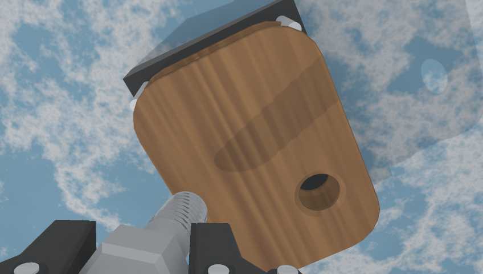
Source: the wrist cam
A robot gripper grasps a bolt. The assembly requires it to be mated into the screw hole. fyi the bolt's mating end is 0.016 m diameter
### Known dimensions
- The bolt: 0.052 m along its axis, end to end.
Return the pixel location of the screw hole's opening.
(320, 194)
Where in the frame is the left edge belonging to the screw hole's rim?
(299, 198)
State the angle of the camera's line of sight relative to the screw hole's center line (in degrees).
34
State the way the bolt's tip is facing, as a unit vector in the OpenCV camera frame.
[0.15, -0.20, 0.97]
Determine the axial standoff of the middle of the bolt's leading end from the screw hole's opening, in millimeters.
10.8
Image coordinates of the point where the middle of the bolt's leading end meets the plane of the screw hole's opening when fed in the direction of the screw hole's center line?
(188, 195)
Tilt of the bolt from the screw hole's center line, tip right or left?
right
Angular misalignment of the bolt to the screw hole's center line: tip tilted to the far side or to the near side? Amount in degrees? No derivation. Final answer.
12° to the far side
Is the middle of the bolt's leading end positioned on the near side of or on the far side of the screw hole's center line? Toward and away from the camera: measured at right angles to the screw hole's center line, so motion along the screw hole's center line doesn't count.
near side
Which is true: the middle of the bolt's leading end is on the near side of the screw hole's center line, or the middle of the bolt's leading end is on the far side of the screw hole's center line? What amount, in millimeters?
11.0 mm to the near side
